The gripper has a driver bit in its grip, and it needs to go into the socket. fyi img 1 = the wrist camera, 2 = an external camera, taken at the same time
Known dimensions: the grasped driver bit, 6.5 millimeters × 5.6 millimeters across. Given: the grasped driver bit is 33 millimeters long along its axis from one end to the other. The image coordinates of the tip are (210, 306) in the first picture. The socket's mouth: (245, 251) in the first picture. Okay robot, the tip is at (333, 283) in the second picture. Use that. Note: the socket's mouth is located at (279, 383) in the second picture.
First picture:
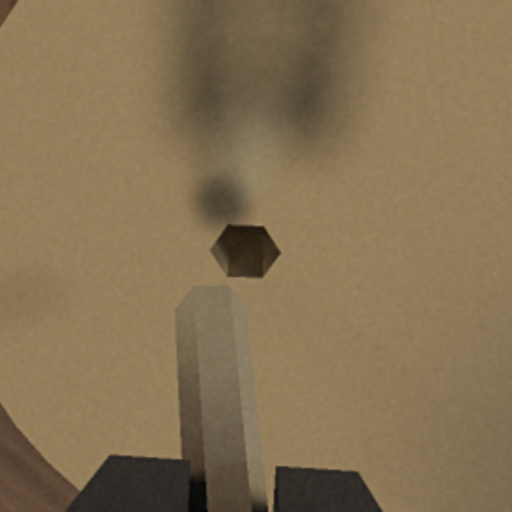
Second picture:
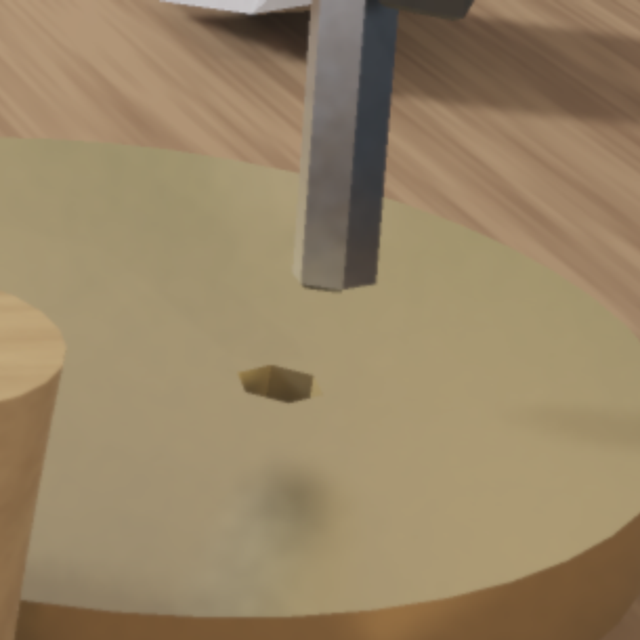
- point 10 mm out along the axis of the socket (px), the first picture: (241, 313)
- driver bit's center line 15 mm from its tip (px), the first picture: (219, 429)
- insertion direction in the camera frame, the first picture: [0.08, -0.45, 0.89]
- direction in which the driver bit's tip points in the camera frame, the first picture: [-0.03, -0.54, 0.84]
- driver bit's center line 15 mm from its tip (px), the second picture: (349, 80)
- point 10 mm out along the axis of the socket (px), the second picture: (298, 261)
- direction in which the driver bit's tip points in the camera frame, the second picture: [-0.01, 0.93, 0.37]
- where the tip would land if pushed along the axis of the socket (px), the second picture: (316, 391)
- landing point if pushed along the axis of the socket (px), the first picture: (215, 252)
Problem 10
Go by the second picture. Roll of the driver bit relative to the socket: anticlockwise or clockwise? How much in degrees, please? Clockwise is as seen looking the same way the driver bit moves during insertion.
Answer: 1.8° clockwise
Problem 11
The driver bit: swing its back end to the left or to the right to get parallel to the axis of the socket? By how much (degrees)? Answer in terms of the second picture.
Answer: 4.8° right
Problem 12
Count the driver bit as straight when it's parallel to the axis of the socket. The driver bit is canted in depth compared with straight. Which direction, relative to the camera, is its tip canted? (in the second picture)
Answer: Toward the camera
